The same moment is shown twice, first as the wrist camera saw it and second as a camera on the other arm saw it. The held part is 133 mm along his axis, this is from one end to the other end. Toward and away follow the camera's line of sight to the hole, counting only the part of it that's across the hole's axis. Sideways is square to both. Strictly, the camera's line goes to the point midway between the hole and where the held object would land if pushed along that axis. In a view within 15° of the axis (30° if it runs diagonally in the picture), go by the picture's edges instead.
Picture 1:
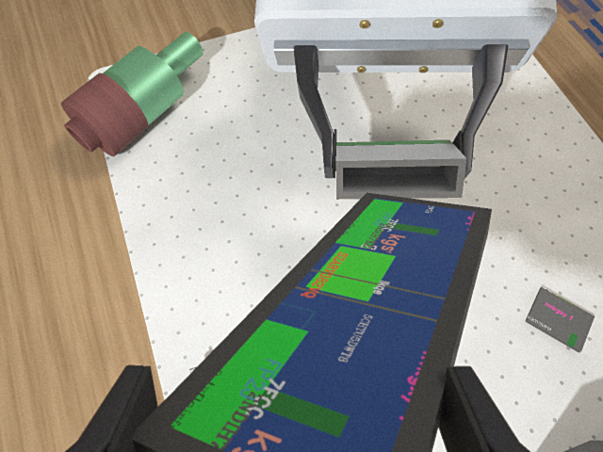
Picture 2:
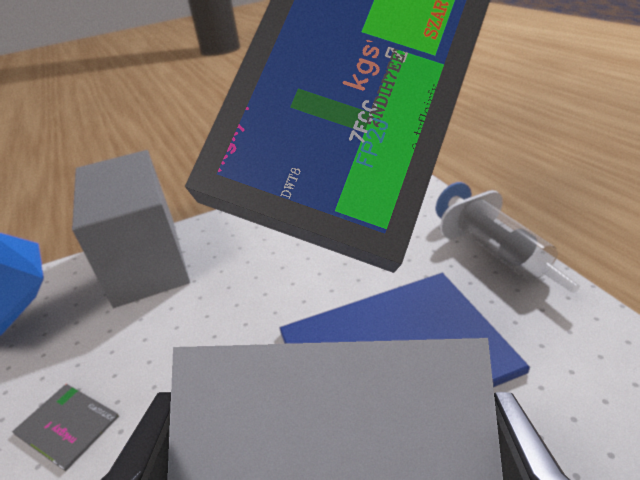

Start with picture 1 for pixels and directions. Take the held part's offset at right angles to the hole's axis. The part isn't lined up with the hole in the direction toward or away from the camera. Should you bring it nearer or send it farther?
Nearer

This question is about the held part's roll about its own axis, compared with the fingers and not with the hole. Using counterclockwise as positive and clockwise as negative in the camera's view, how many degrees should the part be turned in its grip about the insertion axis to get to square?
-3°

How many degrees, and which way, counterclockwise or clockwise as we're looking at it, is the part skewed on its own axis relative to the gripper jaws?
3 degrees counterclockwise

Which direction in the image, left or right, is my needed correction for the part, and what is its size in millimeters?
Left, 4.5 mm

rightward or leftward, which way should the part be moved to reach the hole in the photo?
leftward

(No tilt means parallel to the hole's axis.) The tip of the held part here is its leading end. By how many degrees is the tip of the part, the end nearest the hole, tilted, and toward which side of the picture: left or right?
20° to the right

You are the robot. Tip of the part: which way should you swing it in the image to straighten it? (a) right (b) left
b
